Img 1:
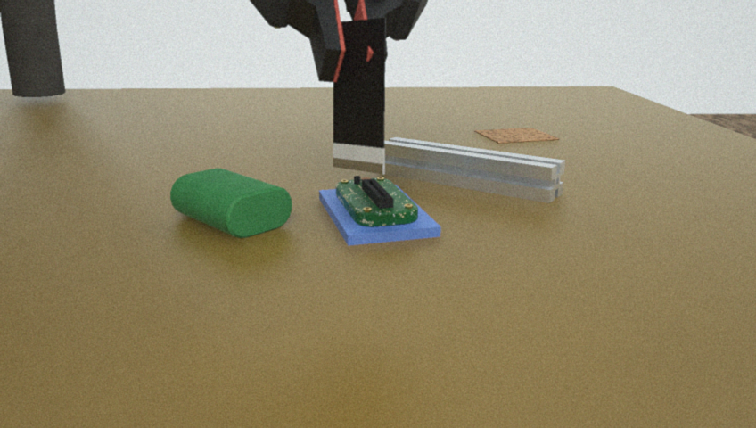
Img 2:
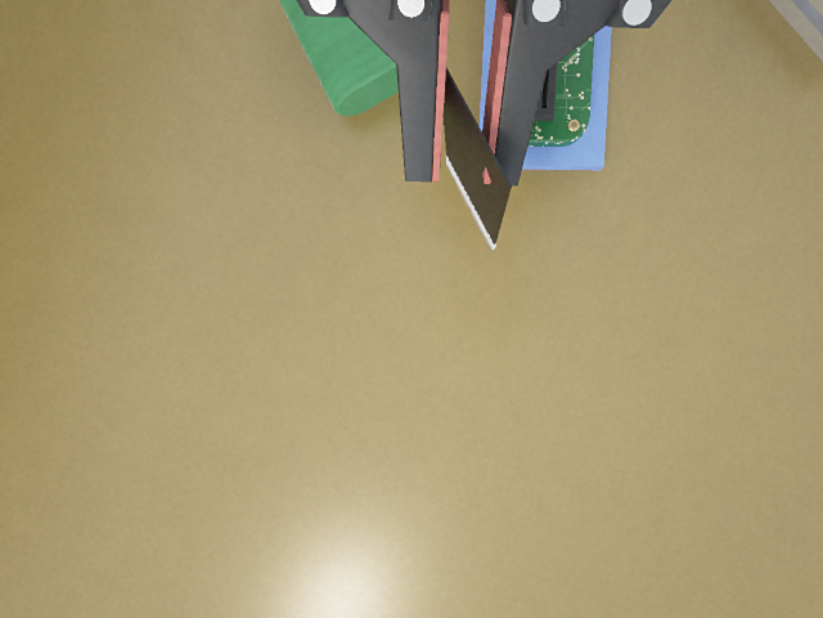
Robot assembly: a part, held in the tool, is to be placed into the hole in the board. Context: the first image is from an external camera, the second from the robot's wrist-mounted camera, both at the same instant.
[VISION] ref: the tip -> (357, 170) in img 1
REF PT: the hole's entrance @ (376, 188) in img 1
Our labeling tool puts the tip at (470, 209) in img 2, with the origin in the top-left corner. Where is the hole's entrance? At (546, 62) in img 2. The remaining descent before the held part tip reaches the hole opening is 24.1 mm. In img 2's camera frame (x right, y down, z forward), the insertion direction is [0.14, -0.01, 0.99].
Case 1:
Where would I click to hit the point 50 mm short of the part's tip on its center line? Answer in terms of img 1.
(358, 42)
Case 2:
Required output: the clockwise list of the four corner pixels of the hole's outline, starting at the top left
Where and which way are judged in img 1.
(367, 180), (370, 180), (386, 196), (383, 196)
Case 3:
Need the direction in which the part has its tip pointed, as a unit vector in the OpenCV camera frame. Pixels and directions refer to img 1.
[-0.01, 0.98, 0.20]
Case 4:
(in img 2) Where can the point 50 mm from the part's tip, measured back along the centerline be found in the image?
(473, 139)
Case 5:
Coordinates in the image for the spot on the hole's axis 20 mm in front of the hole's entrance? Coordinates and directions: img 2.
(553, 33)
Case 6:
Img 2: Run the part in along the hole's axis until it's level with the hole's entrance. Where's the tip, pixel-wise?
(472, 221)
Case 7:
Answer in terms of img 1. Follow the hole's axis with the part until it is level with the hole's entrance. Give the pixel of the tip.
(358, 226)
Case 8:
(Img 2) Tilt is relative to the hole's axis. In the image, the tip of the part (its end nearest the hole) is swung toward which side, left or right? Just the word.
left
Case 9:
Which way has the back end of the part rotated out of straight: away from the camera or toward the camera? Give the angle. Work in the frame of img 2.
Away from the camera, 7°
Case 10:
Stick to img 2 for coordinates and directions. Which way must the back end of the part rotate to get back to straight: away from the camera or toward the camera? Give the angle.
Toward the camera, 7°
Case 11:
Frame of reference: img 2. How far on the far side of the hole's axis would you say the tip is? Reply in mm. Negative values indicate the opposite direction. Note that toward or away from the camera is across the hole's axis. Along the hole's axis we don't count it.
-55.5
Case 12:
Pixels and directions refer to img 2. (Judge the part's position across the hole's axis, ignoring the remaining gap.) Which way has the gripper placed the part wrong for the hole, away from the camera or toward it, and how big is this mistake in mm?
Toward the camera, 55.5 mm.
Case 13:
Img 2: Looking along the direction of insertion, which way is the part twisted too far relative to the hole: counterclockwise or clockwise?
counterclockwise
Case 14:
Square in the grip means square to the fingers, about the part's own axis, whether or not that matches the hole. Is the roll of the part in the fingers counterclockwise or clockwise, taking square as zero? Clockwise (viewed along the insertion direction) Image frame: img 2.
Counterclockwise
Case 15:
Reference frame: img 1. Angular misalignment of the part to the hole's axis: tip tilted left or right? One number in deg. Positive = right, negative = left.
-1
